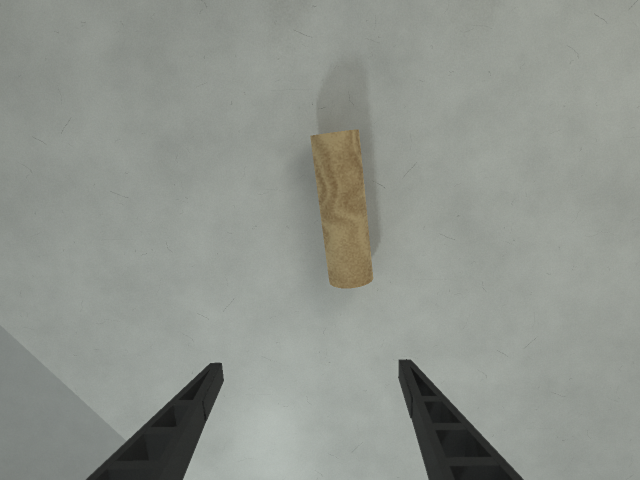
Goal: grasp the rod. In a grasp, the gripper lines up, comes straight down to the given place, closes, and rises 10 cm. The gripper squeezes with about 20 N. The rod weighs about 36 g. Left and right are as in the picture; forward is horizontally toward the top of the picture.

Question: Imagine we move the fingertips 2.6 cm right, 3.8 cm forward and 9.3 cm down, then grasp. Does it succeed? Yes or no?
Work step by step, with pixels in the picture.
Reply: Open fingertips: [298, 233] and [414, 230]
Their height above the table: 0.8 cm
Way in: clear.
The fingers overlap it by 2.1 cm from their tips.
Width at the pads: 2.9 cm
Once gripped, the pads press on it about 10° from head-on.
Weight: about 36 g
Center of mass: [343, 209], 1.6 cm horizontally from the middle of where it's gripped
The pads can hold that.
Answer: Yes
